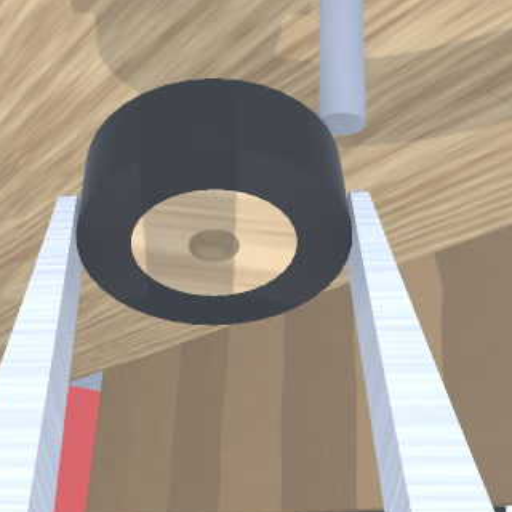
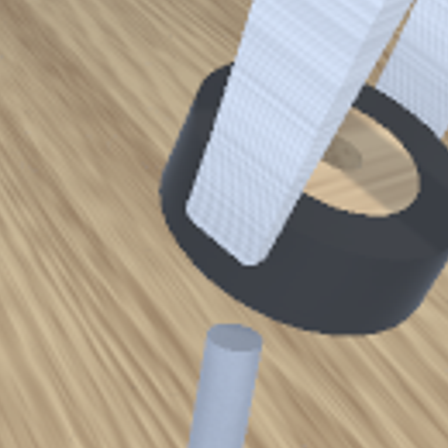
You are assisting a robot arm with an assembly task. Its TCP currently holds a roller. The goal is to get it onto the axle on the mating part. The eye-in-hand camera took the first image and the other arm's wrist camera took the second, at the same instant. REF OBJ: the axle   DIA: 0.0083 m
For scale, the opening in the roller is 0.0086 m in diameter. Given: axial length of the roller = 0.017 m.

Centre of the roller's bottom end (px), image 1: (212, 172)
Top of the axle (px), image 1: (342, 124)
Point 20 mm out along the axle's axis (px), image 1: (343, 229)
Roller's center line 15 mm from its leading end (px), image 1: (213, 236)
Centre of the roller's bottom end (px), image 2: (294, 231)
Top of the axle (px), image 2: (234, 337)
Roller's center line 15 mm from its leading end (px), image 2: (331, 161)
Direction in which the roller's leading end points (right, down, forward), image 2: [-0.28, 0.66, 0.69]
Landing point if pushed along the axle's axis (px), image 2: (286, 277)
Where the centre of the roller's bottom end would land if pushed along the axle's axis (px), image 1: (215, 132)

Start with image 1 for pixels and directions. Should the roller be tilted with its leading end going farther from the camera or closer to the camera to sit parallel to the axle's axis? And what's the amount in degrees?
Closer, 18 degrees

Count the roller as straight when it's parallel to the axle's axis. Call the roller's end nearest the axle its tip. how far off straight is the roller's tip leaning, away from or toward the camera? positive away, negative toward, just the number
+18°

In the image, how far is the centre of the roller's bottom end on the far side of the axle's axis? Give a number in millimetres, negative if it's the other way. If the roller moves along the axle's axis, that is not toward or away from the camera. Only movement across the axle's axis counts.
4.8

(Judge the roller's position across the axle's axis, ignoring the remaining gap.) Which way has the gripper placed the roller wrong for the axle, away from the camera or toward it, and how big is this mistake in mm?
Away from the camera, 4.8 mm.

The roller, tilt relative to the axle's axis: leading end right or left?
Left

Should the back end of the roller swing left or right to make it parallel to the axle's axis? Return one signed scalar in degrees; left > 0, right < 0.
5

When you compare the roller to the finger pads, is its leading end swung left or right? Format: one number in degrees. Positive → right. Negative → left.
0

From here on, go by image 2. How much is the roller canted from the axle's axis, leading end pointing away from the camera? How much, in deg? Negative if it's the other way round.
13

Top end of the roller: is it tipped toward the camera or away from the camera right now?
toward
